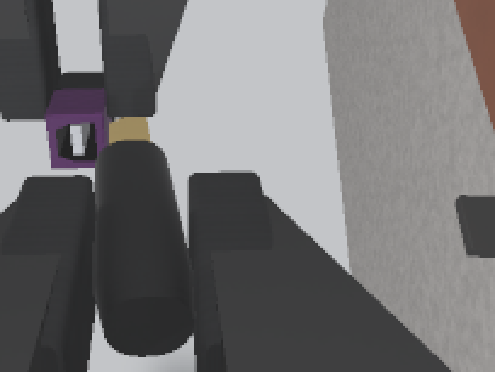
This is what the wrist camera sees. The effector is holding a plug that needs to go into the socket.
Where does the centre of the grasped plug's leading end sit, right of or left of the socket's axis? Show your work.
Leading end at (127, 135), socket at (76, 142)
Gap along the axis ≈ 1.8 mm
Pushed straight in, it lands at (128, 130)
Its miss has a component of 48.5 px right
Scale that way ≈ 5.03 px/mm
Offset = 48.5 / 5.03 = 9.6 mm
Final answer: Right
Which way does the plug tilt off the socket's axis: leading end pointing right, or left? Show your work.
Leading end at (127, 135)
30 mm back along its center line: (138, 228)
If it were straight, that would be at (117, 230)
The difference has a component of 19.5 px right
At about 6.75 px/mm, that's 19.5 / 6.75 = 2.9 mm
Its rear end leans asin(2.9 / 30) = 6° that way, so its leading end points left
Final answer: Left
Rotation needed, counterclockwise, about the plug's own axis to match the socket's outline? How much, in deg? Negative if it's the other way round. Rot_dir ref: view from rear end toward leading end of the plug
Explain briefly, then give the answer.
Across its leading end, its midline runs from (109, 135) to (146, 134)
Matched to the socket, that would run from (109, 136) to (146, 133)
So it's rolled about 2° clockwise
Final answer: 2
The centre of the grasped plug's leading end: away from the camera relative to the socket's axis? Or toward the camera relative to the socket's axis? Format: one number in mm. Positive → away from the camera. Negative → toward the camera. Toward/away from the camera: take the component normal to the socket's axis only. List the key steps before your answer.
Leading end at (127, 135), socket at (76, 142)
Gap along the axis ≈ 1.8 mm
Pushed straight in, it lands at (128, 130)
Its miss has a component of 21.4 px toward the camera
Scale that way ≈ 4.42 px/mm
Offset = 21.4 / 4.42 = 4.8 mm
Final answer: -4.8
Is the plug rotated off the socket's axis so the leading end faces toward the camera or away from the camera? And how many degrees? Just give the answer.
Away, 2°
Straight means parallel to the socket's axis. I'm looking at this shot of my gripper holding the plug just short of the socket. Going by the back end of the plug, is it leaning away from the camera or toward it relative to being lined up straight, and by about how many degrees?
Toward the camera, 2°
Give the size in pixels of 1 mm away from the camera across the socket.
4.4
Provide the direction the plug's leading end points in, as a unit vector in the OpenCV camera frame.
[-0.08, -0.42, 0.91]
